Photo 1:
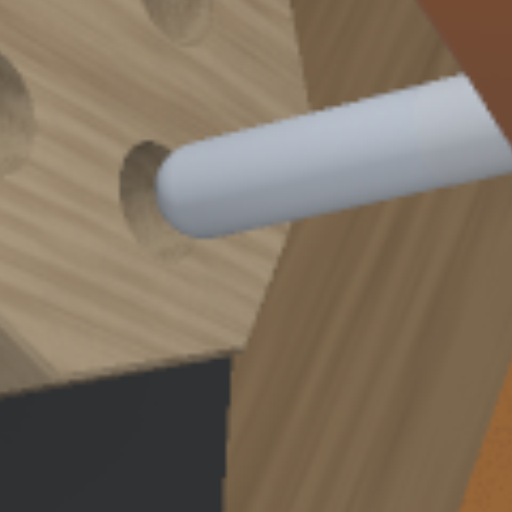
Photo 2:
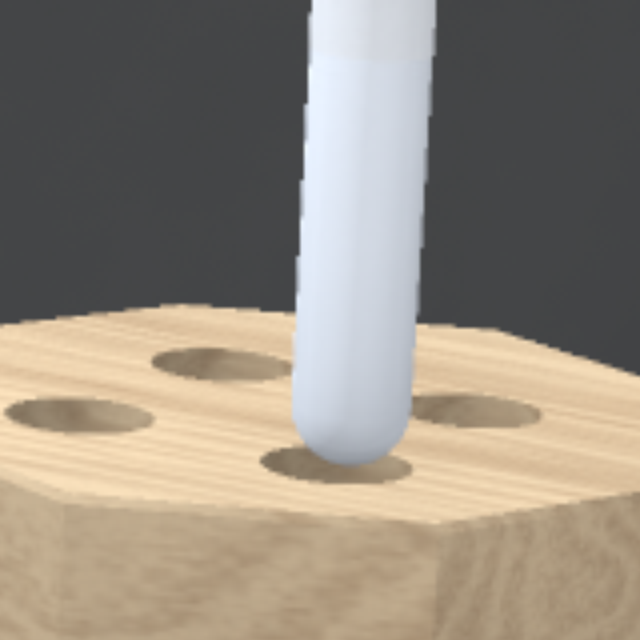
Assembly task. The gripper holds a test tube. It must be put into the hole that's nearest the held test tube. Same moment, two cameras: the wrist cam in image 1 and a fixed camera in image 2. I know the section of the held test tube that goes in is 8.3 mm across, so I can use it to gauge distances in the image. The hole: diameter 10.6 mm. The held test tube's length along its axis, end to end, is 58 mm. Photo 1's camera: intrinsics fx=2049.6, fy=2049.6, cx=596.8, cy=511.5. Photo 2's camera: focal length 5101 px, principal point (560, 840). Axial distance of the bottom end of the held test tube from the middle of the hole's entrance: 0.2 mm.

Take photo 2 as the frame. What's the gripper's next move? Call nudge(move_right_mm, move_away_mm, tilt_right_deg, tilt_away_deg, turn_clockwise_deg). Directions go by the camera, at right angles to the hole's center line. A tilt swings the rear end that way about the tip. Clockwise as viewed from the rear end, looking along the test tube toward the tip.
nudge(-0.8, -0.1, 0, 0, 0)
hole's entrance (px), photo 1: (160, 202)
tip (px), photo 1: (167, 199)
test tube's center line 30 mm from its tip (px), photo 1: (457, 130)
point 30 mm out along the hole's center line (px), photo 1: (452, 134)
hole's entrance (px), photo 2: (336, 464)
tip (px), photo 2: (348, 463)
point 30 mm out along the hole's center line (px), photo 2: (362, 31)
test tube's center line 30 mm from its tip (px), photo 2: (372, 29)
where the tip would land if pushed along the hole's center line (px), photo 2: (348, 465)
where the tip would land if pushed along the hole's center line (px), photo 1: (165, 199)
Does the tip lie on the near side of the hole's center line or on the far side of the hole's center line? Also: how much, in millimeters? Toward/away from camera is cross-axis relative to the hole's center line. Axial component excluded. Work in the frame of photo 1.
far side, 0.8 mm
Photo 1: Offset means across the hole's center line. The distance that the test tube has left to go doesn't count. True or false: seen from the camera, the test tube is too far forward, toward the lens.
False
